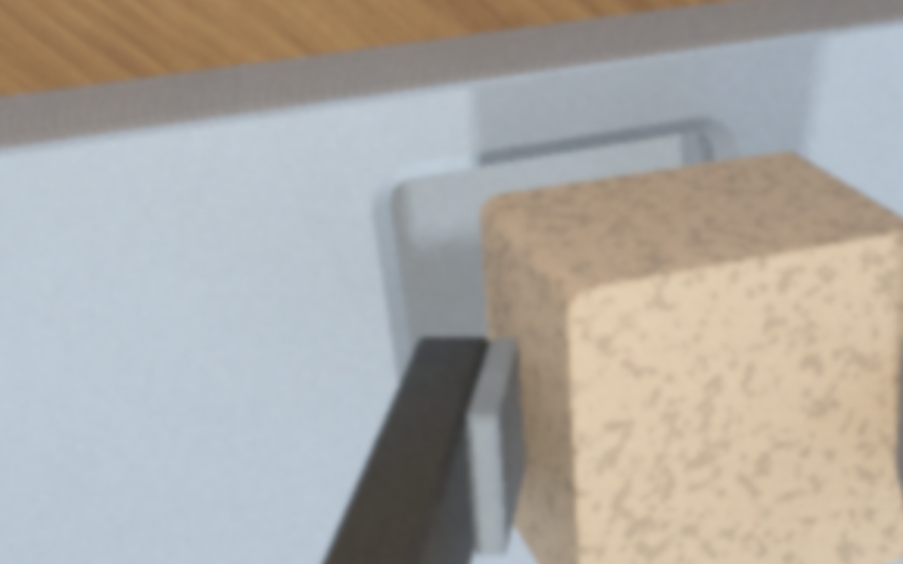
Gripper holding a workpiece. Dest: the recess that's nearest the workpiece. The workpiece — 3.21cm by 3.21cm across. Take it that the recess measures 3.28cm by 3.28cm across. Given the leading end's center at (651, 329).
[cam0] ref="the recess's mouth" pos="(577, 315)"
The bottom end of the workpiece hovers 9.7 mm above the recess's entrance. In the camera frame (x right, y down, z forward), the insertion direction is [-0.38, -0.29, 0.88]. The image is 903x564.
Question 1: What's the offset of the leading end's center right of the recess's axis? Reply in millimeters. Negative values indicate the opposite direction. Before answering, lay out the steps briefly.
Leading end at (651, 329), recess at (577, 315)
Gap along the axis ≈ 9.7 mm
Pushed straight in, it lands at (621, 296)
Its miss has a component of 45.0 px right
Scale that way ≈ 9.63 px/mm
Offset = 45.0 / 9.63 = 4.7 mm
Answer: 4.7

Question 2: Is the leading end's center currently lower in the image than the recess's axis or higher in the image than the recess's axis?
Higher

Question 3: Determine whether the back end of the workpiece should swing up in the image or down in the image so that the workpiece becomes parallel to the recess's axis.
Up

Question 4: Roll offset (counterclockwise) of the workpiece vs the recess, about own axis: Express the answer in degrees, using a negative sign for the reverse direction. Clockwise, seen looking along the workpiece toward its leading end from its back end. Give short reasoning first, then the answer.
Across its leading end, its midline runs from (488, 361) to (800, 300)
Matched to the recess, that would run from (489, 369) to (800, 293)
So it's rolled about 3° clockwise
Answer: -3
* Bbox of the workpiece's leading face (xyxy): [477, 147, 803, 514]
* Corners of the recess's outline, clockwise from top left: (390, 187), (718, 133), (738, 425), (435, 497)
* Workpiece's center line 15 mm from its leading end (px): (718, 395)
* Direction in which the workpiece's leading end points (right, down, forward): [-0.44, -0.33, 0.84]
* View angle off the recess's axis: 26°
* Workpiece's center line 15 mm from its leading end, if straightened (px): (706, 390)
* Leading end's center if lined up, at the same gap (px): (605, 350)
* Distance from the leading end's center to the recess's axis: 4.9 mm
